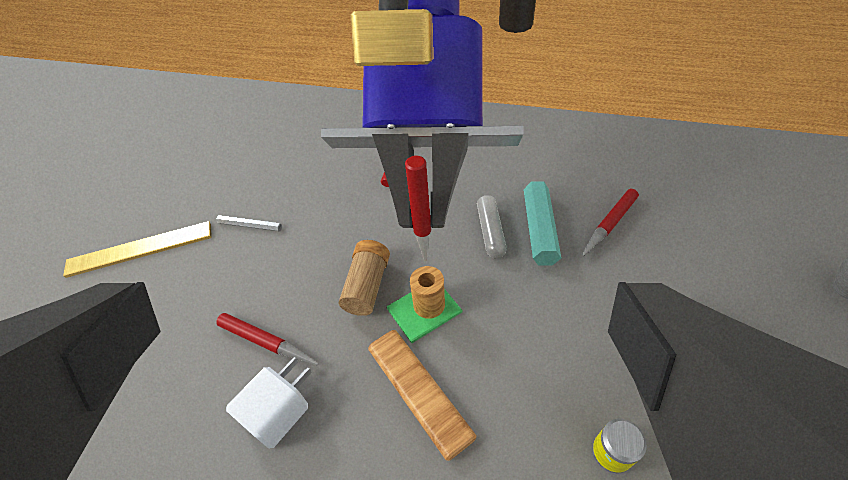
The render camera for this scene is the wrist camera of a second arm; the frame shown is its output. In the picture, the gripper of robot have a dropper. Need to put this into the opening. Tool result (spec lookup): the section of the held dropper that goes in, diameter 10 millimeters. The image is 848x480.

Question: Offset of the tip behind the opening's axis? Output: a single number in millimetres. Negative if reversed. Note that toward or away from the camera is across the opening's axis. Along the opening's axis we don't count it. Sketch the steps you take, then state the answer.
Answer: Tip at (425, 259), opening at (426, 279)
Gap along the axis ≈ 20.4 mm
Pushed straight in, it lands at (427, 277)
Its miss has a component of 2.6 px away from the viewer
Scale that way ≈ 1.2 px/mm
Offset = 2.6 / 1.2 = 2.2 mm
Answer: 2.2
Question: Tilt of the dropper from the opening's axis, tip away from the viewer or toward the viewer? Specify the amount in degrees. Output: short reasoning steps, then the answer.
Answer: Tip at (425, 259)
50 mm back along its center line: (420, 209)
If it were straight, that would be at (420, 207)
The difference has a component of 1.7 px toward the viewer
At about 1.28 px/mm, that's 1.7 / 1.28 = 1.3 mm
Its back end leans asin(1.3 / 50) = 1° that way, so its tip points away from the viewer
Answer: Away, 1°
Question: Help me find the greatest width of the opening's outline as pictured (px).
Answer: 17 px
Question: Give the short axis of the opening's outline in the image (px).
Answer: 14 px
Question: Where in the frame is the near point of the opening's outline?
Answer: (427, 287)
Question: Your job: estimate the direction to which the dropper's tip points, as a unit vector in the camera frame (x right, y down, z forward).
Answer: [0.05, 0.59, 0.80]
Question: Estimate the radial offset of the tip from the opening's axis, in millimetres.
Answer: 2.2 mm
